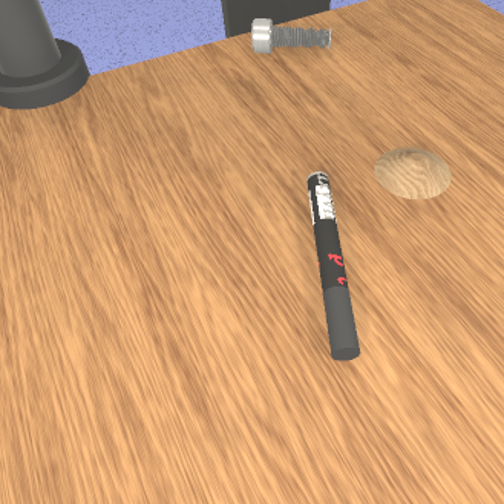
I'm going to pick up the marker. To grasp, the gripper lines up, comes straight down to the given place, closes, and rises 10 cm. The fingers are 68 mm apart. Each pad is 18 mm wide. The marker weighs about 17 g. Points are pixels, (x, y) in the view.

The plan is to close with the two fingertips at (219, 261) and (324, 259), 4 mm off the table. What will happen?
A finger hits the marker on the way in.
